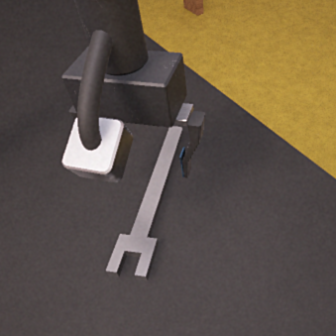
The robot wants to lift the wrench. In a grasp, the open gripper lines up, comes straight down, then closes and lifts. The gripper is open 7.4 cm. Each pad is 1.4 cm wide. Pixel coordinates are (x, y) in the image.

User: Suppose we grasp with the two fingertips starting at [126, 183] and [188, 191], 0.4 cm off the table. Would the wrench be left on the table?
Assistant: No
